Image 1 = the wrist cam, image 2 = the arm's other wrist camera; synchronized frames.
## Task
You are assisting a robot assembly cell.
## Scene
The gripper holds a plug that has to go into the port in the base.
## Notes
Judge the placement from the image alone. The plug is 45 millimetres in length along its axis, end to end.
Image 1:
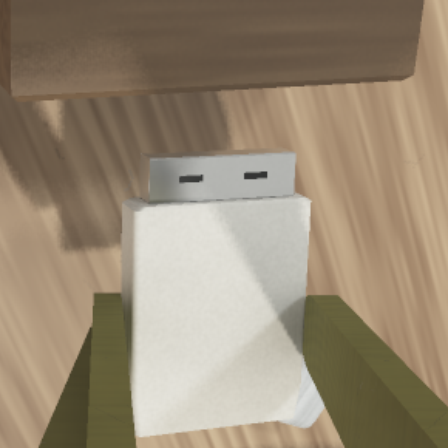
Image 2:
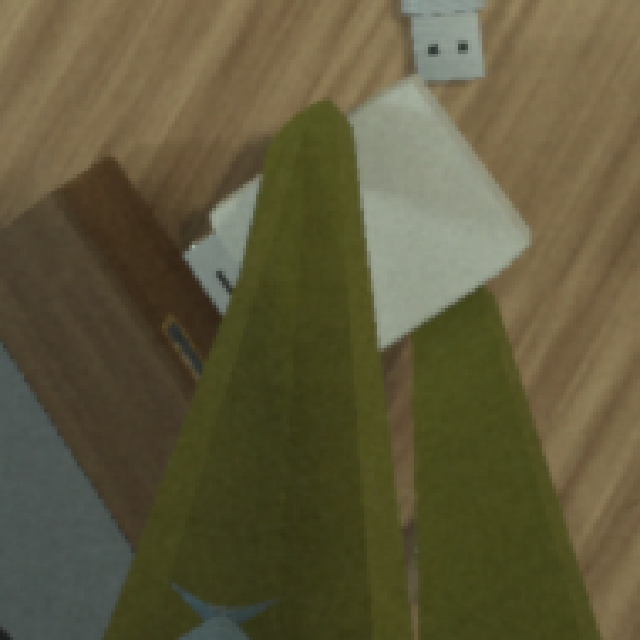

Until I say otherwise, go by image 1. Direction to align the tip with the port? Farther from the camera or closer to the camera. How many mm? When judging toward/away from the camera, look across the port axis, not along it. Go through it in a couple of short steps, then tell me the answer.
Image 1: tip at (218, 153), port at (160, 83)
Image 2: tip at (231, 318), port at (215, 394)
Let g be the gap along the axis, d the offset away from image 1's camera, and s the offset to the right in image 1
s ≈ 9.8 mm
In image 1 it looks 10.6 mm out along the axis: 0.97 g - 0.22 d + 0.01 s = 10.6
In image 2 it looks -7.4 mm across the axis (down is positive): -0.56 d - 0.83 s = -7.4
Solving: g = 10.5 mm, d = -1.3 mm
Answer: Farther, 1.3 mm
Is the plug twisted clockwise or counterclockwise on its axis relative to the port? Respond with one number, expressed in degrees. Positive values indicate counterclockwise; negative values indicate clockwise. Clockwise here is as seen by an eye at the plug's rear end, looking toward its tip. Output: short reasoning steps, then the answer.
Across its tip, its midline runs from (144, 156) to (289, 149)
Matched to the port, that would run from (145, 156) to (288, 149)
So it's rolled about 1° counterclockwise
Answer: +1
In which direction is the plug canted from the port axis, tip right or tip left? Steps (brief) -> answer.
Tip at (218, 153)
30 mm back along its center line: (212, 332)
If it were straight, that would be at (206, 322)
The difference has a component of 5.5 px right
At about 6.07 px/mm, that's 5.5 / 6.07 = 0.9 mm
Its rear end leans asin(0.9 / 30) = 2° that way, so its tip points left
Answer: Left
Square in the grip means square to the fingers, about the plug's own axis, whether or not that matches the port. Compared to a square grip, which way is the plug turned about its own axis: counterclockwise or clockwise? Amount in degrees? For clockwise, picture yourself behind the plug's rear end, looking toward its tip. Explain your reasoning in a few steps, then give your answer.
Across its tip, its midline runs from (144, 156) to (289, 149)
Square in the fingers, that would run from (140, 152) to (296, 153)
So it's rolled about 16° clockwise
Answer: Clockwise, 16°
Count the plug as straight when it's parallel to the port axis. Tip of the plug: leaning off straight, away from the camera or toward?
Away
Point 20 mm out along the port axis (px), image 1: (154, 202)
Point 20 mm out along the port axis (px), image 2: (317, 318)
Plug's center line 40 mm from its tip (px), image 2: (442, 176)
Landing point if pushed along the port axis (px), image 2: (177, 359)
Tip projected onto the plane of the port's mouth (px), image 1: (223, 87)
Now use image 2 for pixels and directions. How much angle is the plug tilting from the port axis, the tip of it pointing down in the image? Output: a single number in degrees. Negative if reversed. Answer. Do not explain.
-2
